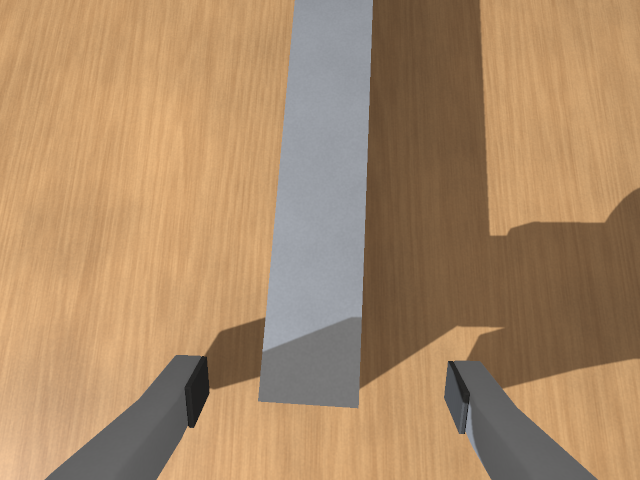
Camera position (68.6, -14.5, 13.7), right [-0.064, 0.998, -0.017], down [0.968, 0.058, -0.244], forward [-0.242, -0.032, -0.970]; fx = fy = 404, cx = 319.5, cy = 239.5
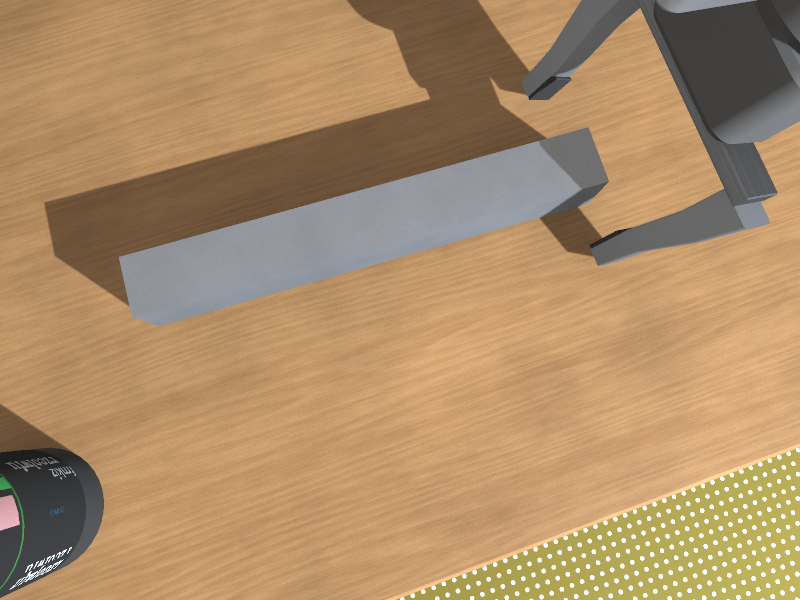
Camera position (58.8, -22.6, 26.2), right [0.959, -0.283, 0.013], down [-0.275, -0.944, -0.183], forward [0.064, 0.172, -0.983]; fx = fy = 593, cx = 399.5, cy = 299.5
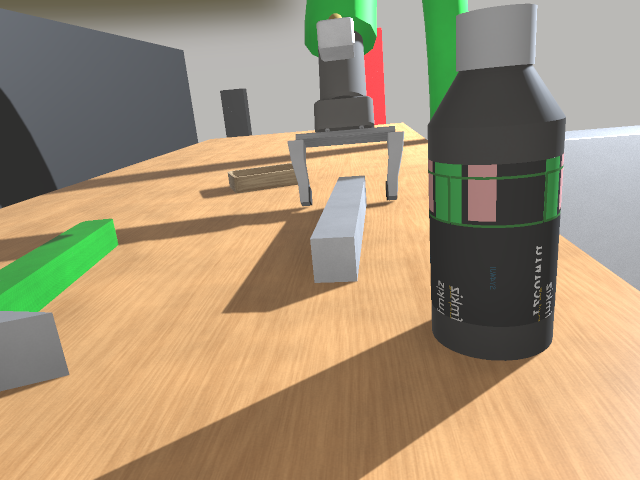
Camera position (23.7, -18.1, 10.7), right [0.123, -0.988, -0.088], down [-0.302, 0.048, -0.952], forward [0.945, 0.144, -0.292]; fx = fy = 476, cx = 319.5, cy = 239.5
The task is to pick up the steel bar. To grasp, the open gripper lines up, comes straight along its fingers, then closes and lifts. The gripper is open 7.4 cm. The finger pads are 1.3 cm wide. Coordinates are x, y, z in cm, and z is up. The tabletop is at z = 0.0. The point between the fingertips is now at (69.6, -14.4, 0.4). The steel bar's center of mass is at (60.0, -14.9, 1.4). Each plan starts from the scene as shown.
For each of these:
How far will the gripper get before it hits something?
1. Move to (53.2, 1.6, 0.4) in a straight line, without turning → About 2.8 cm
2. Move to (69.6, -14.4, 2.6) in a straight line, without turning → All the way
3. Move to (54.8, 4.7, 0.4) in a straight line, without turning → About 2.5 cm
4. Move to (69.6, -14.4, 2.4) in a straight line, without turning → All the way
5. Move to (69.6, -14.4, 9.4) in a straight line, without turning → All the way
